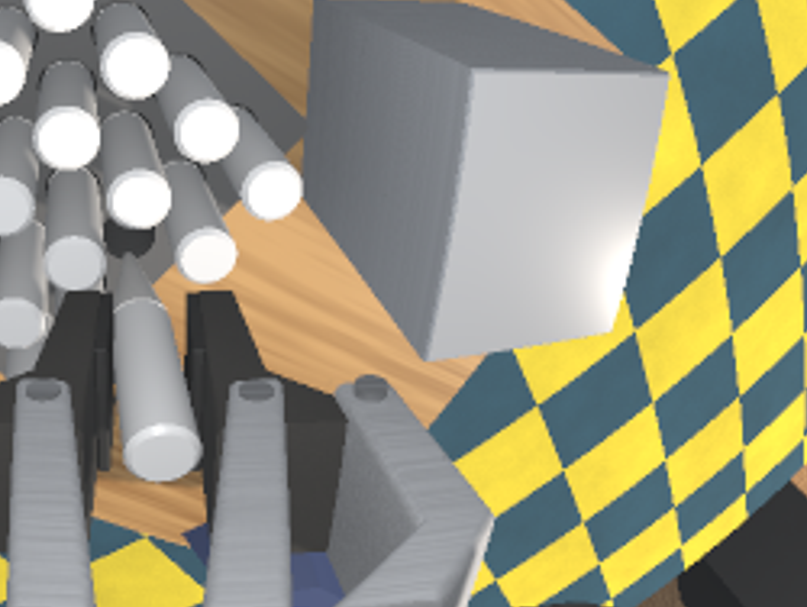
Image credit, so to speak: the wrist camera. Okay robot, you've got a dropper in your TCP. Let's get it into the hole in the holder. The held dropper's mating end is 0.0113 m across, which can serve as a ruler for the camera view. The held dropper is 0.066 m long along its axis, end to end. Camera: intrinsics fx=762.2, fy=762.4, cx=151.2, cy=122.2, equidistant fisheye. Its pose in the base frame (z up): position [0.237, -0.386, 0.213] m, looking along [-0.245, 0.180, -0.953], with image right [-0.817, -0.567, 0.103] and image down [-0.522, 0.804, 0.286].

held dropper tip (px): (128, 256)
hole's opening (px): (127, 235)
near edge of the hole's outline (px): (123, 210)
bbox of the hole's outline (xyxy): [100, 209, 155, 259]
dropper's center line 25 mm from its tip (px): (138, 316)
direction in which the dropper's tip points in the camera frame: [-0.10, -0.29, 0.95]
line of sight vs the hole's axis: 25 deg
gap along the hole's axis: 1.07 cm
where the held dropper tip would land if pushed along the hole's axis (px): (125, 236)
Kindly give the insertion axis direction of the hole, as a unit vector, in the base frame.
[0.00, 0.00, -1.00]
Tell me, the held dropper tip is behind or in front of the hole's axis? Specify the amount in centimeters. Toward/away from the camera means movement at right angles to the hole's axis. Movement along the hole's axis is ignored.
0.01 cm behind
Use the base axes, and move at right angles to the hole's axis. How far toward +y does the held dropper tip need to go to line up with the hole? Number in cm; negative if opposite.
-0.06
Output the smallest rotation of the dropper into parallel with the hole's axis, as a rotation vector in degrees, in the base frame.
[0, 0, 0]
